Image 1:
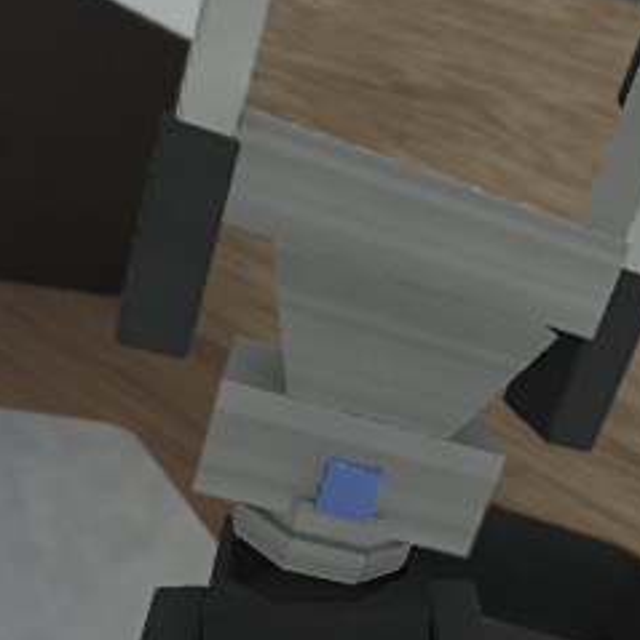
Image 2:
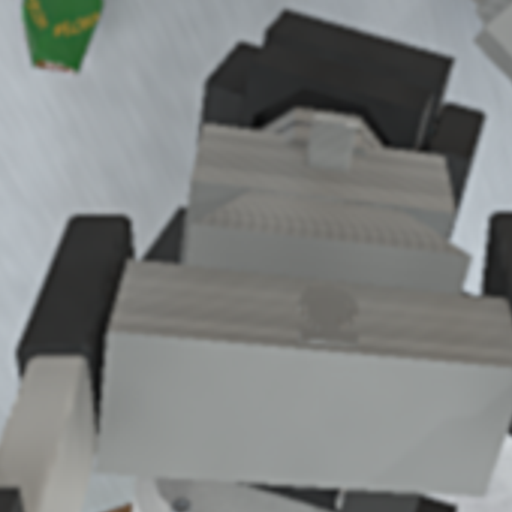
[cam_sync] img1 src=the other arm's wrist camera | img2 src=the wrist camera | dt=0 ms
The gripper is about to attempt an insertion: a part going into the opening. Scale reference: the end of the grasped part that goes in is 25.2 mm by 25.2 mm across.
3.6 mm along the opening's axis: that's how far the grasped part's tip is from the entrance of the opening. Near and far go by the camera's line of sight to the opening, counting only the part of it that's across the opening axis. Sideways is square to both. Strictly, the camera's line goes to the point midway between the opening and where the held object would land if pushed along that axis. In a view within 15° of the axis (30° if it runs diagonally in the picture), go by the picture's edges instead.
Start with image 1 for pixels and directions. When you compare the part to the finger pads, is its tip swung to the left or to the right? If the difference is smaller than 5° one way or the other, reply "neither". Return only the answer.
neither
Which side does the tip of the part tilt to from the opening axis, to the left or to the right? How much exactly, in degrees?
left, 16.2°
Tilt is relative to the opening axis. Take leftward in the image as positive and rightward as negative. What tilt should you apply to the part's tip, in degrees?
-16.2°
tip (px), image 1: (317, 536)
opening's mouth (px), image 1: (317, 557)
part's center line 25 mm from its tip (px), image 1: (367, 382)
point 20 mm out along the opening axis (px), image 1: (317, 432)
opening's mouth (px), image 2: (321, 163)
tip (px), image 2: (315, 173)
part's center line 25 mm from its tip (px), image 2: (314, 266)
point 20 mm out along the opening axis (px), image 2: (285, 224)
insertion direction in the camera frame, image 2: [0.16, -0.40, 0.91]
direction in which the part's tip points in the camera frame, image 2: [-0.12, -0.47, 0.88]
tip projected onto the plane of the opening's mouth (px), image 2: (320, 163)
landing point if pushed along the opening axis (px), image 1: (317, 557)
